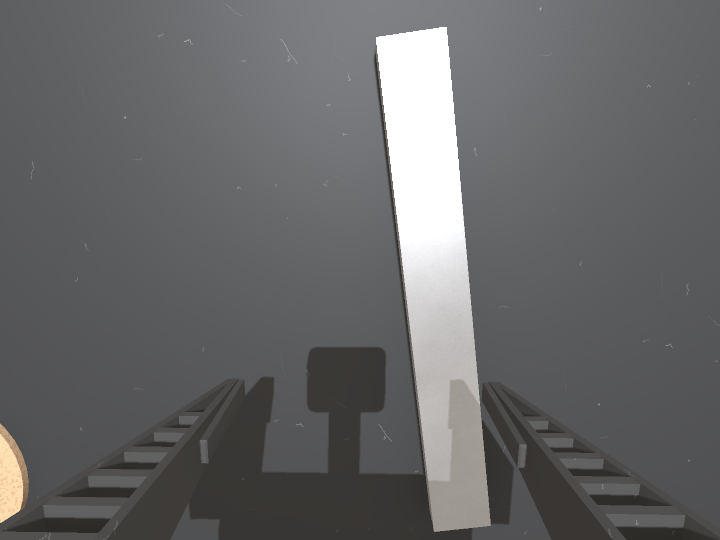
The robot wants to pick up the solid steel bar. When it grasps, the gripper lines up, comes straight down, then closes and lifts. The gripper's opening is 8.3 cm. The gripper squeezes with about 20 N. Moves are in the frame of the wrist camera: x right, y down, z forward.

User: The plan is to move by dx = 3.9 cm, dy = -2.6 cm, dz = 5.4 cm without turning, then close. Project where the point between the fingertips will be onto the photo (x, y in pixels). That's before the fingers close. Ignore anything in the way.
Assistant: (444, 303)

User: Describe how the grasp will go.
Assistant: It's held firmly, and lifts cleanly.

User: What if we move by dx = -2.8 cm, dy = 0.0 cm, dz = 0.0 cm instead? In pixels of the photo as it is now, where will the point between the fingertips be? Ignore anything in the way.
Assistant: (282, 390)

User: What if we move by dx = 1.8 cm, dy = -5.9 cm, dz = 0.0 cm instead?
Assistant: (414, 221)

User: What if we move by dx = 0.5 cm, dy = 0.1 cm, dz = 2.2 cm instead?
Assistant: (374, 377)

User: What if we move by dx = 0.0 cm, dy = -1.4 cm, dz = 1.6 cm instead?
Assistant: (362, 342)

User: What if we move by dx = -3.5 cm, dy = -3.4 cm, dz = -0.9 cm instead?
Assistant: (257, 292)

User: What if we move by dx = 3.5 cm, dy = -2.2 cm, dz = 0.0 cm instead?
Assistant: (461, 327)
